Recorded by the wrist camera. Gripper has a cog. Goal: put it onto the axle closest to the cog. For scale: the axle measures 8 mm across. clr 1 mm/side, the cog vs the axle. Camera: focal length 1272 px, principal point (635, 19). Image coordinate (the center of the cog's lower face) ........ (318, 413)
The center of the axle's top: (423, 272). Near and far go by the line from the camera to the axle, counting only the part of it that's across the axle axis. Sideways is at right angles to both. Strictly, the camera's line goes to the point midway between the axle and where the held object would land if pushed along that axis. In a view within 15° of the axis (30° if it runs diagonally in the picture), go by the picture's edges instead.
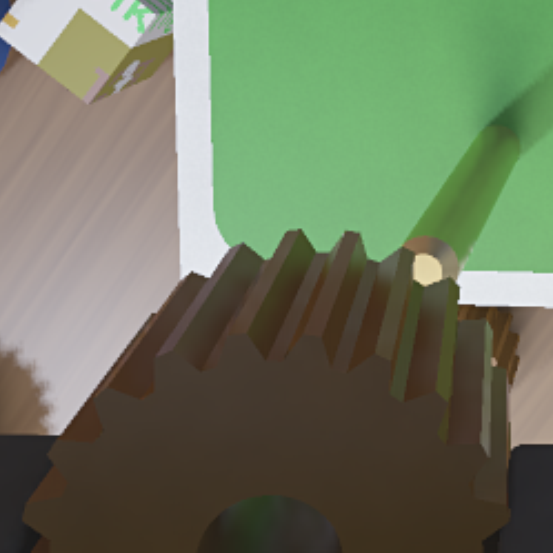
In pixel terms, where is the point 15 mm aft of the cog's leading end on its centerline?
(289, 501)
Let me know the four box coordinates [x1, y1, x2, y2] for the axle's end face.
[404, 254, 442, 290]
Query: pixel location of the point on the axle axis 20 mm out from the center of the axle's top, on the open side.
(385, 336)
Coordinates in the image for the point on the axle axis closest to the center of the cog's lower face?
(330, 430)
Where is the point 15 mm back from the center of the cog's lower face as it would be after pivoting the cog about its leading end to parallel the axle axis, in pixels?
(263, 501)
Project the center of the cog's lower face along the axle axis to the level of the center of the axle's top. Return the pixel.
(415, 260)
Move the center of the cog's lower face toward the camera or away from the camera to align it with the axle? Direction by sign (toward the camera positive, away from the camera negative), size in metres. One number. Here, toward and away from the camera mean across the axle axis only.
-0.0008
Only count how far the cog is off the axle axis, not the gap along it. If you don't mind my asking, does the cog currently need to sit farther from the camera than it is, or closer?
farther
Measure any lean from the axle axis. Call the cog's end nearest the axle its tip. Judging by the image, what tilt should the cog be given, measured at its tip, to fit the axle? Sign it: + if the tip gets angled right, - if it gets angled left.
6.5°
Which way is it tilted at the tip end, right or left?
left
